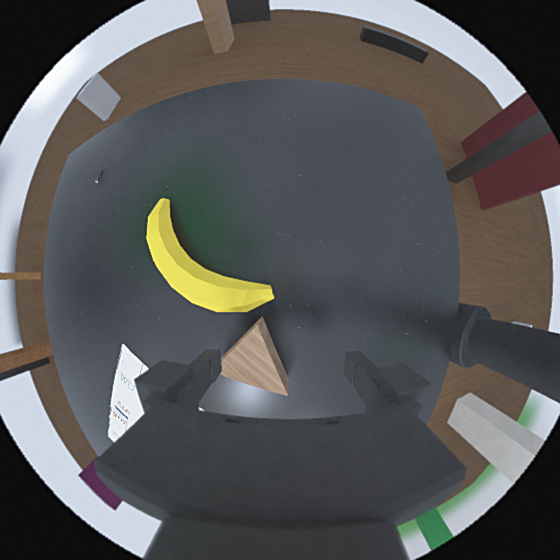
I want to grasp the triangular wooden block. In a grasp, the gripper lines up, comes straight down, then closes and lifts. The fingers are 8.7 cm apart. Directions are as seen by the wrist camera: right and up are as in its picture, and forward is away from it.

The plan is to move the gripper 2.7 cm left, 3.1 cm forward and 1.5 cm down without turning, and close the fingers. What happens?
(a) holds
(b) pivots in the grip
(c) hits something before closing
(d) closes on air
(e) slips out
a
